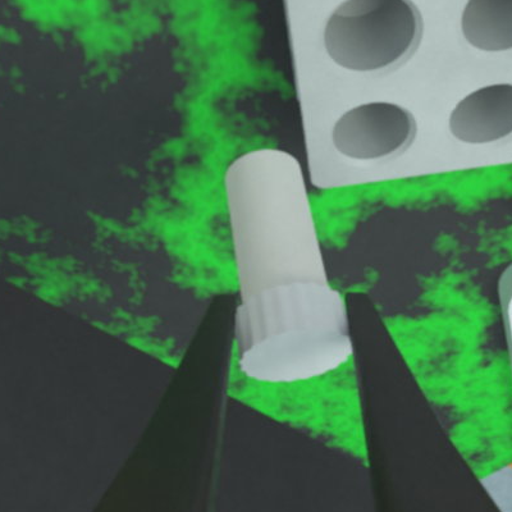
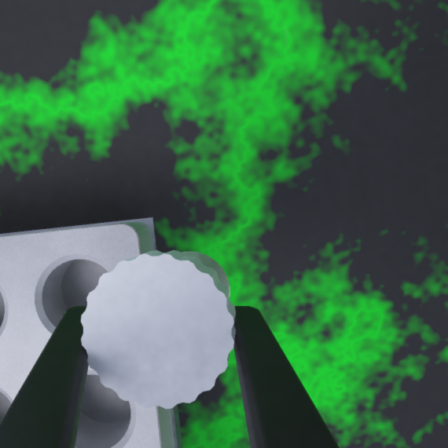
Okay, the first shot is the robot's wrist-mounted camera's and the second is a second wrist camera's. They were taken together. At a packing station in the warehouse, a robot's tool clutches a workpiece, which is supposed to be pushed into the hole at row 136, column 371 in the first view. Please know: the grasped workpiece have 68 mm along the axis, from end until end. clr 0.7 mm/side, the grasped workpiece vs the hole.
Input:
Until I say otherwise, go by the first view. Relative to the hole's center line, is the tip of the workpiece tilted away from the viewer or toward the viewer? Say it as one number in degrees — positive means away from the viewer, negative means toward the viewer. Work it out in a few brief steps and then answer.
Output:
If it were straight, the workpiece would be seen about 48° from end-on
It's seen about 48° from end-on
Its tail end leans 48 - 48 = 0°
Answer: 0

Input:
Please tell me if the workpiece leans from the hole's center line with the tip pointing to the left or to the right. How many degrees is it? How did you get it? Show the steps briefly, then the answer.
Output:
Tip at [262, 174]
50 mm back along its center line: [286, 302]
If it were straight, that would be at [272, 303]
The difference has a component of 14.4 px to the right
At about 3.44 px/mm, that's 14.4 / 3.44 = 4.2 mm
Its tail end leans asin(4.2 / 50) = 5° that way, so its tip points to the left
Answer: Left, 5 degrees

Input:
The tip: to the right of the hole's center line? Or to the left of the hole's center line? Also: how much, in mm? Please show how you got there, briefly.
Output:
Tip at [262, 174], hole at [371, 136]
Gap along the axis ≈ 10.2 mm
Pushed straight in, it lands at [261, 152]
Its miss has a component of 112.0 px to the left
Scale that way ≈ 2.92 px/mm
Offset = 112.0 / 2.92 = 38.4 mm
Answer: Left, 38.4 mm

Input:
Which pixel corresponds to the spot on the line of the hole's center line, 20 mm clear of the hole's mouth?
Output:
[381, 180]

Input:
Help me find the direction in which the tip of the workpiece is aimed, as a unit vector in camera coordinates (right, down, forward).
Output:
[-0.16, -0.80, 0.58]

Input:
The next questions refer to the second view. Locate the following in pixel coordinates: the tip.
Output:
[190, 290]

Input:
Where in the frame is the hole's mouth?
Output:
[78, 298]

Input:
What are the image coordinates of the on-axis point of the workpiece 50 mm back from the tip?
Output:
[168, 316]

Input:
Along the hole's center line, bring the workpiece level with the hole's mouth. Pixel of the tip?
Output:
[190, 286]

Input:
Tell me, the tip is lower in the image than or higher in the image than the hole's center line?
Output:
Higher

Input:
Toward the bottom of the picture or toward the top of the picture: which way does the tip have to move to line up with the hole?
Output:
Down
